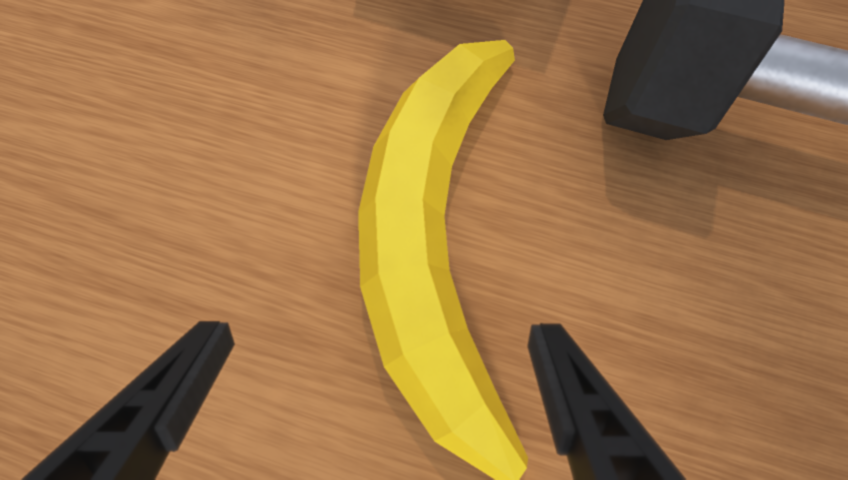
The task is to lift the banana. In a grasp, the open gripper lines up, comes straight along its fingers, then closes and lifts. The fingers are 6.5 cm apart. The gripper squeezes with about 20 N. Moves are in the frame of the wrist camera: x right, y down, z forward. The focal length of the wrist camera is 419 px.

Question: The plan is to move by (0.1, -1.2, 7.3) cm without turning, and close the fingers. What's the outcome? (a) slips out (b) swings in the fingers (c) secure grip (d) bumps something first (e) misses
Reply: c
